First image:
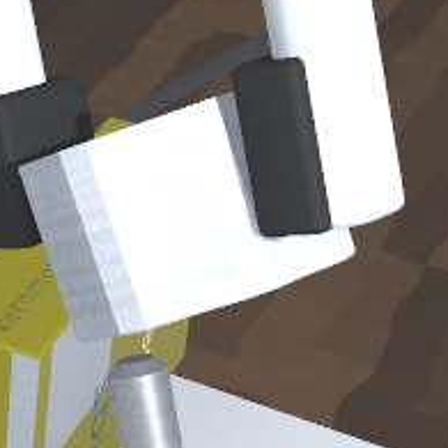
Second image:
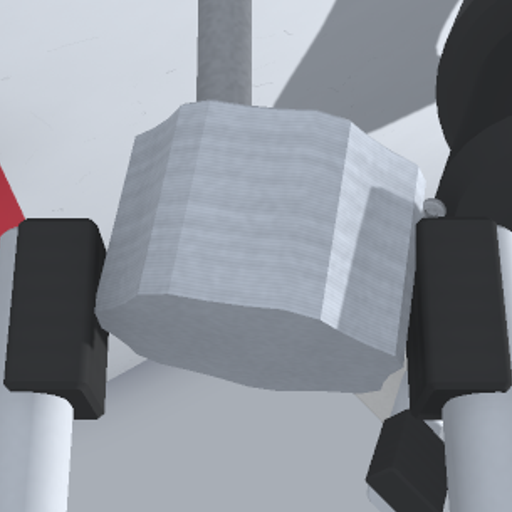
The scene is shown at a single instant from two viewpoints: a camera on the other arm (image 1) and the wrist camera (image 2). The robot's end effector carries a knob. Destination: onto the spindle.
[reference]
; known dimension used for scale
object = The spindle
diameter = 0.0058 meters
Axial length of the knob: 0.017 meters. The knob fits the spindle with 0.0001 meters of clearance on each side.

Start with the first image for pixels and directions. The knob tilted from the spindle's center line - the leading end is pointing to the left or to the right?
right
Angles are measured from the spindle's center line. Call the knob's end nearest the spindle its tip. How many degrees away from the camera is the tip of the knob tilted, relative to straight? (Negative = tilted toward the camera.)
-7°
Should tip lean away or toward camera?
away
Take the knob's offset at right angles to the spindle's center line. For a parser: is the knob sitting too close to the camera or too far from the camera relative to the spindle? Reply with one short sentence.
It is too far from the camera.
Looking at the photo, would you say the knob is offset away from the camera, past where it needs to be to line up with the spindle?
Yes
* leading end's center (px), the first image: (215, 296)
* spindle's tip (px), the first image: (134, 358)
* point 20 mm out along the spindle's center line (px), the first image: (94, 150)
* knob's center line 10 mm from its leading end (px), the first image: (181, 195)
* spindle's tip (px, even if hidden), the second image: (223, 159)
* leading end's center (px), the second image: (278, 169)
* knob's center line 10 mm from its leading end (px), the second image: (260, 269)
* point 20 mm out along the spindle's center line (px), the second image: (221, 354)
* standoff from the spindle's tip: 4.2 mm
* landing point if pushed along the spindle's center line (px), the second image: (278, 129)
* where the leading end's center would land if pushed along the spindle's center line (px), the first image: (223, 339)
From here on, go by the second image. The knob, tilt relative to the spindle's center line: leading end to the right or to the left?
right
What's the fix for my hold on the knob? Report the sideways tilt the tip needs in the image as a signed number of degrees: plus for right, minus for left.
-10°
